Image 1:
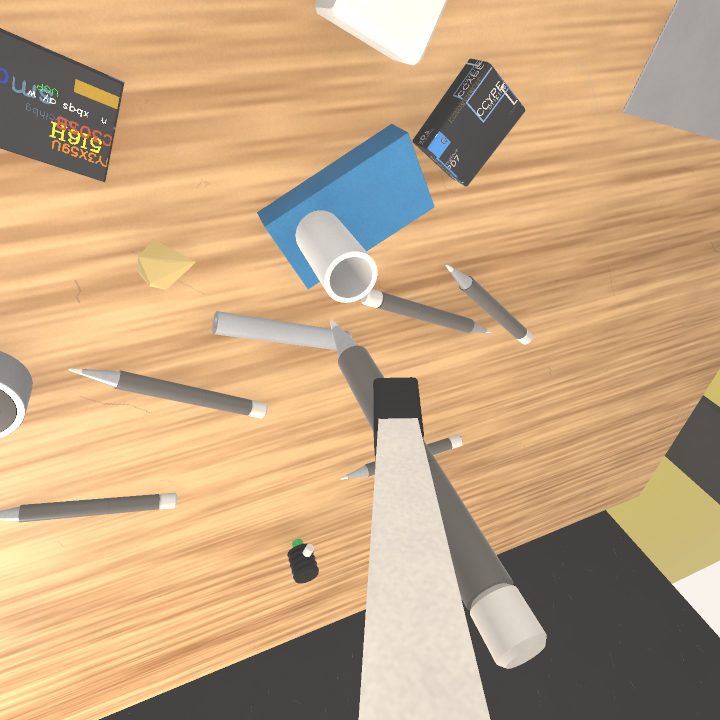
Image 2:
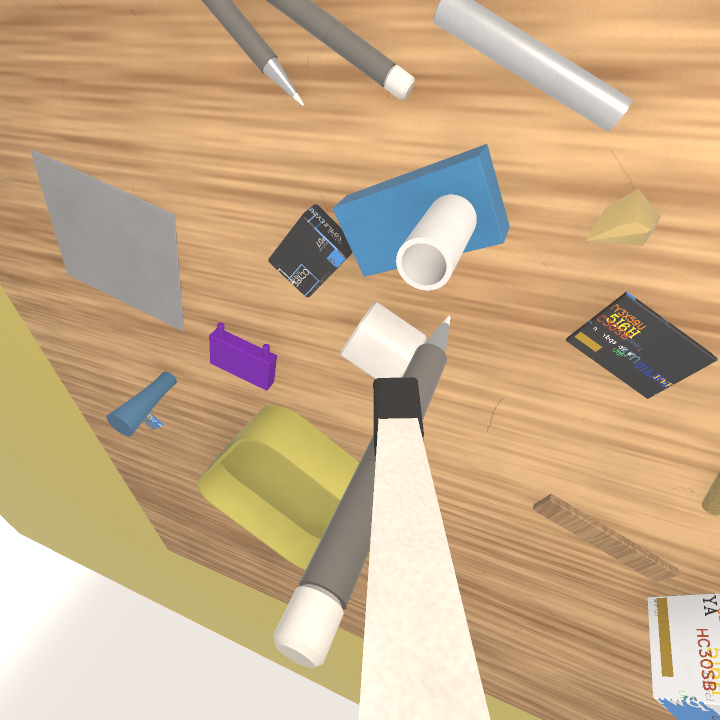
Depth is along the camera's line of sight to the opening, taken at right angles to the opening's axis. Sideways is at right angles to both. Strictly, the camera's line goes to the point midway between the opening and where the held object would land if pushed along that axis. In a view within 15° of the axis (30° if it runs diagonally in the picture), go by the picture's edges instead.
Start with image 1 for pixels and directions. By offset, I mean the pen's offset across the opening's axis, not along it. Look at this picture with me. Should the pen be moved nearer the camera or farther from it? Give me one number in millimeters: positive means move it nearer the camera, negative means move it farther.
-7.9 mm

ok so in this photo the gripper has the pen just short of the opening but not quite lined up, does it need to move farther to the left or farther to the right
farther to the right
